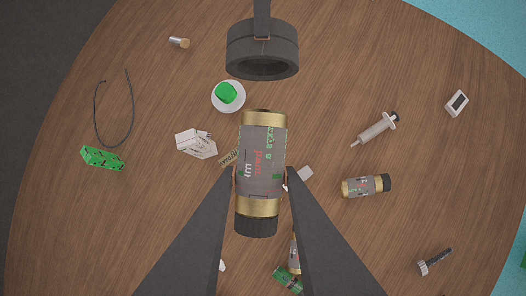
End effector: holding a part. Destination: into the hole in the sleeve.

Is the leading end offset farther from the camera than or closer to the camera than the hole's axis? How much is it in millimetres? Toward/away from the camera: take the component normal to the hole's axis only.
17 mm farther

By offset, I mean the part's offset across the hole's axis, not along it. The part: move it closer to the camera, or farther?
Closer

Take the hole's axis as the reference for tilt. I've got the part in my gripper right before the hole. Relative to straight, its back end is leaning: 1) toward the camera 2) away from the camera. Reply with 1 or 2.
2

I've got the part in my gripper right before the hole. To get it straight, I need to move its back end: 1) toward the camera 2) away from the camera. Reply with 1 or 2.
1

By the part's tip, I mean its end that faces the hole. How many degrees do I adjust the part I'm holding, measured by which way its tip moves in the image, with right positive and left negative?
-4.5°

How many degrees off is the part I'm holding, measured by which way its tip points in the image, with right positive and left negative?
4.5°
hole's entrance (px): (262, 70)
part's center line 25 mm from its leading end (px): (261, 151)
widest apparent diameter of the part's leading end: 41 px
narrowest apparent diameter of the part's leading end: 4 px
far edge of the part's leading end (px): (264, 113)
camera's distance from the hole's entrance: 14.4 cm
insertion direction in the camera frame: [0.00, -1.00, 0.05]
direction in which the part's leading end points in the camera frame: [0.08, -1.00, -0.05]
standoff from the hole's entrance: 21 mm
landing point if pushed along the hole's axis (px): (264, 79)
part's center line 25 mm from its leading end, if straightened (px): (264, 152)
